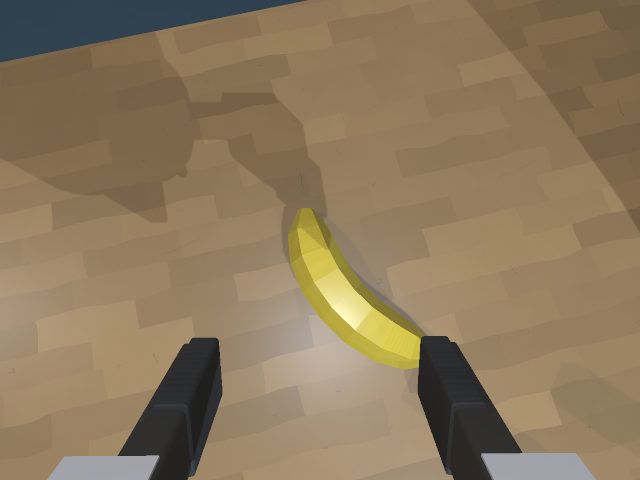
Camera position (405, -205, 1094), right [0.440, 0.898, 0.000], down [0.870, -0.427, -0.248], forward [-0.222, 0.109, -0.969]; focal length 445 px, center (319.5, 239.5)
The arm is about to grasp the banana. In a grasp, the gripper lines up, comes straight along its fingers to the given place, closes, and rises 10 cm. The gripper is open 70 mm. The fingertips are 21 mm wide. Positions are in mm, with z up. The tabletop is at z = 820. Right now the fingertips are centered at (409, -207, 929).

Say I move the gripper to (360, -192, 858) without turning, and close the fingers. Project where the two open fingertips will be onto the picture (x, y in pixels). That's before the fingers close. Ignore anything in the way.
(240, 266) and (370, 265)

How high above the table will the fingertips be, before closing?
38 mm

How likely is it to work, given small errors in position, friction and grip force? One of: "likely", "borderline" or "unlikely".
unlikely
